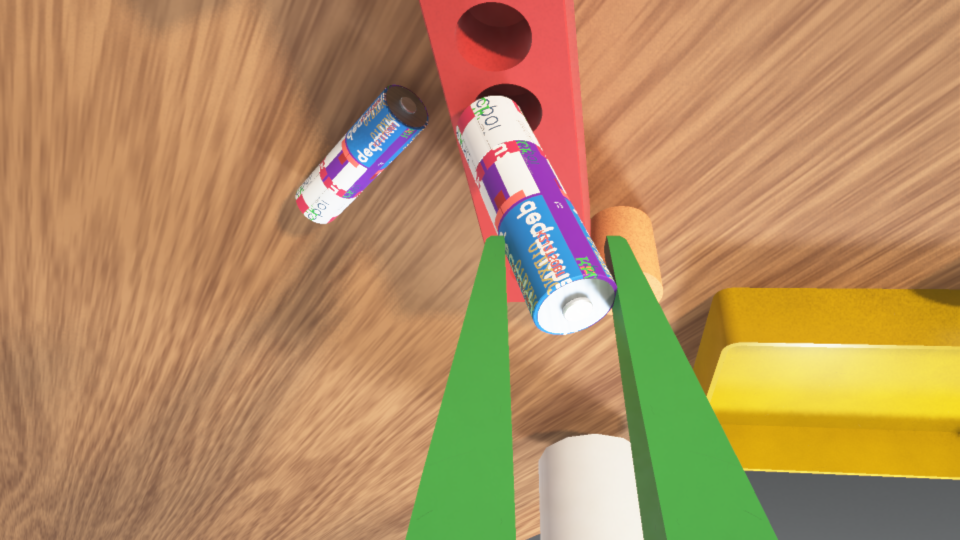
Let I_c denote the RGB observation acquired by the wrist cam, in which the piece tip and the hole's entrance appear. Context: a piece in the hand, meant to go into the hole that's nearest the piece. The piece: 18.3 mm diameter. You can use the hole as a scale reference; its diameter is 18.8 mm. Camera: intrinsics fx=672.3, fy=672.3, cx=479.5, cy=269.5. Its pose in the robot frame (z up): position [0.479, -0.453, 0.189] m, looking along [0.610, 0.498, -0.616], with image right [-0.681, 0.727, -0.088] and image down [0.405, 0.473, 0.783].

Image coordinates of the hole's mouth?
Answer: (507, 113)
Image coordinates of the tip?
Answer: (489, 125)
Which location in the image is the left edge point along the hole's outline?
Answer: (472, 109)
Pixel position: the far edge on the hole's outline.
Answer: (503, 139)
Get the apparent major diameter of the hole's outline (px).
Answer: 70 px
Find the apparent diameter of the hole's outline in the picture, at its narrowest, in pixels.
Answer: 56 px
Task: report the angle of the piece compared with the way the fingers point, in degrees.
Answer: 15°
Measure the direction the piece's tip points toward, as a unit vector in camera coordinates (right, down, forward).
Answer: [-0.26, -0.71, 0.66]
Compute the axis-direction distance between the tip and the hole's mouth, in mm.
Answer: 3.1 mm
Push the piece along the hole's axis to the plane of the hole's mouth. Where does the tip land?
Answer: (490, 117)
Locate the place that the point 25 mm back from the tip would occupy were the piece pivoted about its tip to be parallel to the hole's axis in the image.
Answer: (481, 192)
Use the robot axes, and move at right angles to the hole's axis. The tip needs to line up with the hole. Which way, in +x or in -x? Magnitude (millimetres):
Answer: -x, 4.5 mm
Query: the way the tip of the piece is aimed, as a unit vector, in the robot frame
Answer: [0.29, -0.20, -0.94]
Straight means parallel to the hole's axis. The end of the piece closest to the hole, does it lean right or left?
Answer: It leans left.
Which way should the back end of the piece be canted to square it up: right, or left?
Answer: It should be canted left.
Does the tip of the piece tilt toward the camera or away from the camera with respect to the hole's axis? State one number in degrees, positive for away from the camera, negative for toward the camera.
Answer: 6
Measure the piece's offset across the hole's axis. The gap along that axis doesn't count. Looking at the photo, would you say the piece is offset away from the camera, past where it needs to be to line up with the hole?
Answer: Yes
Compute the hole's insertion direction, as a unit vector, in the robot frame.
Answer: [0.00, 0.00, -1.00]
